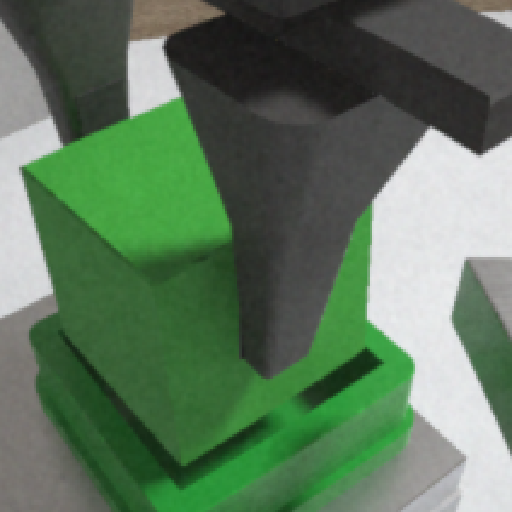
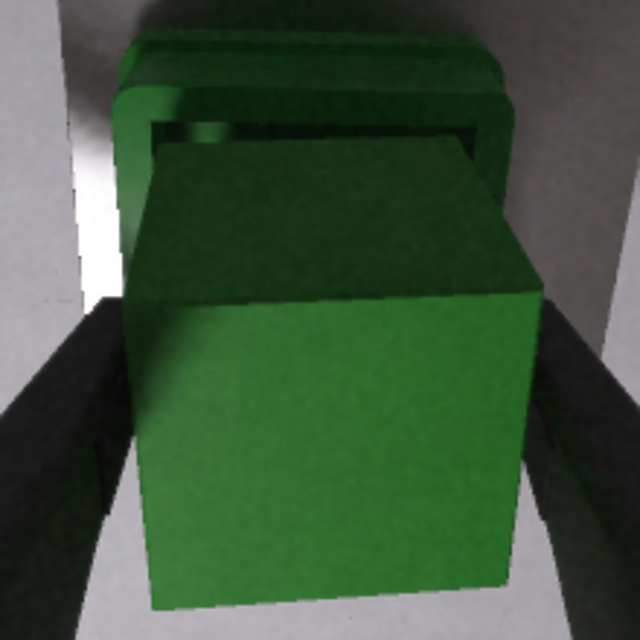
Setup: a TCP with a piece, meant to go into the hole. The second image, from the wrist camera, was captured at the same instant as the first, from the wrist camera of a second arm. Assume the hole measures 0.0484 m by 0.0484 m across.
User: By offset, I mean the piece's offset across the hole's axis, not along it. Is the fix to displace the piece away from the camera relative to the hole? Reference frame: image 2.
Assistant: Yes
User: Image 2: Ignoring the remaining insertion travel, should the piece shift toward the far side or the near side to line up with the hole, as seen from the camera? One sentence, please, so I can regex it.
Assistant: It should shift toward the far side.
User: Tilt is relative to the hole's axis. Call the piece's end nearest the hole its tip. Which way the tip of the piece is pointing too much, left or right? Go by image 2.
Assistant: It points too much to the left.
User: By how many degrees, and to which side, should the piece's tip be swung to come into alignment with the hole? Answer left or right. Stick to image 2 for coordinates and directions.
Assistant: 3 degrees, right
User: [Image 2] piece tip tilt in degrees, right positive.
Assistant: -3
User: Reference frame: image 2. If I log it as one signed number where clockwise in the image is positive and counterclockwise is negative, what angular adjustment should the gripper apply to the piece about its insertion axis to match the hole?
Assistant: 2°
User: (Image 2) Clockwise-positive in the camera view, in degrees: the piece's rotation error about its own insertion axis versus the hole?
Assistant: -2°
